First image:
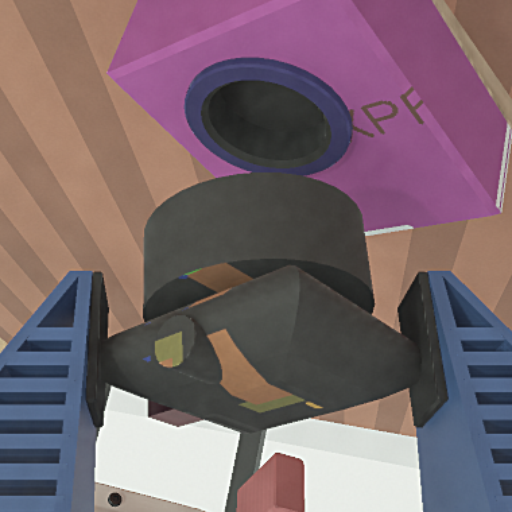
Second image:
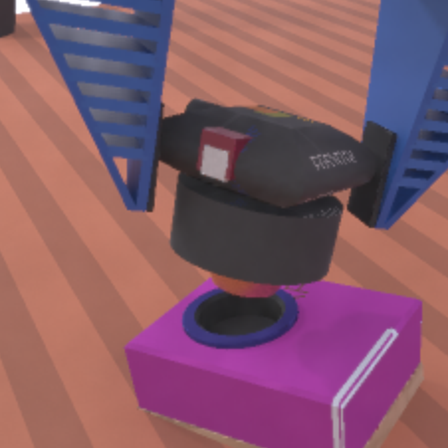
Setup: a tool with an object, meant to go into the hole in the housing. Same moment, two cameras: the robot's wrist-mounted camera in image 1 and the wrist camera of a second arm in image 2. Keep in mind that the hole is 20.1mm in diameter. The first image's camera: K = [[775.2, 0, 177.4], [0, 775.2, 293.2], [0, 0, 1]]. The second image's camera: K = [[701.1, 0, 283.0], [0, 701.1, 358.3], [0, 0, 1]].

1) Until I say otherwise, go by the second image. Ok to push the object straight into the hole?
Not yet. Tilt the object's tail end 16.3° left and 5.9° toward the camera, pivoting on its tip. Move the object 1.9 mm left and 6.0 mm away from the camera. Then push it straight in.
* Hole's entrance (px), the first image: (264, 127)
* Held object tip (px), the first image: (249, 198)
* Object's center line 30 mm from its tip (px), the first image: (260, 365)
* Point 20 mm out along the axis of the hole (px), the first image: (234, 227)
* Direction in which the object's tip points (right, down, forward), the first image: [-0.01, -0.89, 0.46]
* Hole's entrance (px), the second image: (239, 310)
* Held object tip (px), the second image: (244, 284)
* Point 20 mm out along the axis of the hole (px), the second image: (229, 234)
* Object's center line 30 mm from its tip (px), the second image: (268, 150)
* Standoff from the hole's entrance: 10.3 mm
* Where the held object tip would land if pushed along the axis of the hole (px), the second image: (249, 322)
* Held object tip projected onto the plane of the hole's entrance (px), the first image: (264, 150)
